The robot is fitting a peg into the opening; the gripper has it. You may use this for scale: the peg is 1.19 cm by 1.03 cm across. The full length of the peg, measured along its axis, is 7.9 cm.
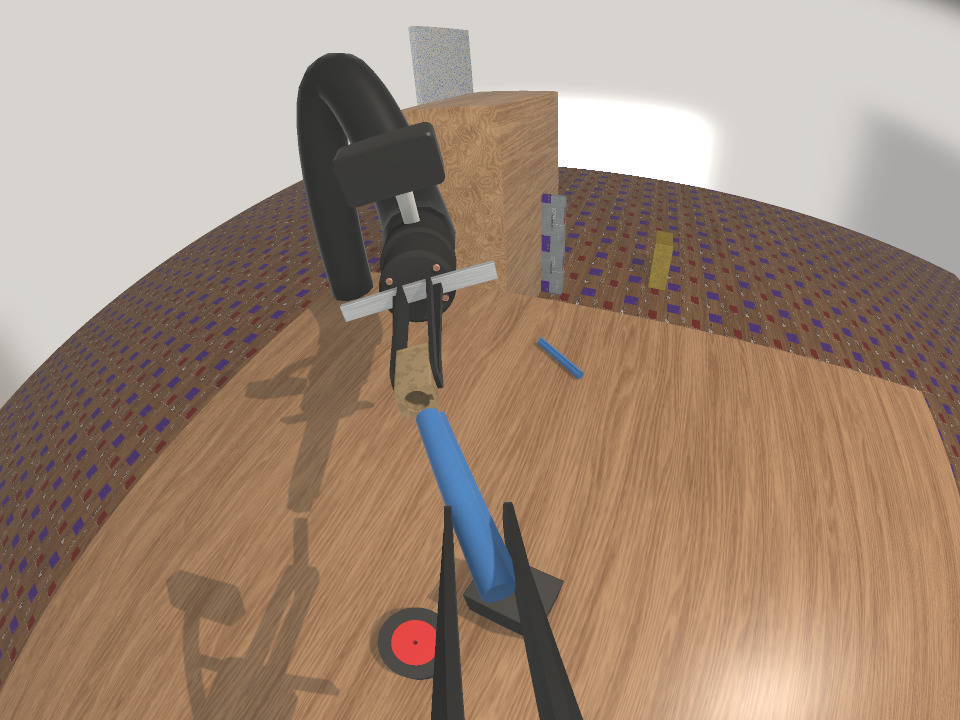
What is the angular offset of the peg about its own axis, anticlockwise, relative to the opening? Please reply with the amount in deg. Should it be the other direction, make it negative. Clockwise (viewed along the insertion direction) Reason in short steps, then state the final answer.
Across its leading end, its midline runs from [414, 422] to [442, 414]
Matched to the opening, that would run from [414, 423] to [442, 412]
So it's rolled about 7° clockwise
=> -7
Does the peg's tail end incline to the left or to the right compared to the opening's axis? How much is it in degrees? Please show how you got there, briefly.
Leading end at [428, 418]
50 mm back along its center line: [466, 514]
If it were straight, that would be at [435, 521]
The difference has a component of 30.6 px to the right
At about 3.24 px/mm, that's 30.6 / 3.24 = 9.4 mm
Its tail end leans asin(9.4 / 50) = 11° that way, so its leading end points to the left
=> right, 11°
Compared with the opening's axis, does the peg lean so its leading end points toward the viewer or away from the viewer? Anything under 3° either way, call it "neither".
neither
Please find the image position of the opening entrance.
[416, 401]
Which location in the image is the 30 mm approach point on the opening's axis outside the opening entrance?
[418, 451]
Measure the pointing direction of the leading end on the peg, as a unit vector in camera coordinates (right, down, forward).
[-0.33, -0.49, 0.81]
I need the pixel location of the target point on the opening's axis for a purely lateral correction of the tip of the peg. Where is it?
[417, 420]
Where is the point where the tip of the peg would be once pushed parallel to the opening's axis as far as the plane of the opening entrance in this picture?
[427, 399]
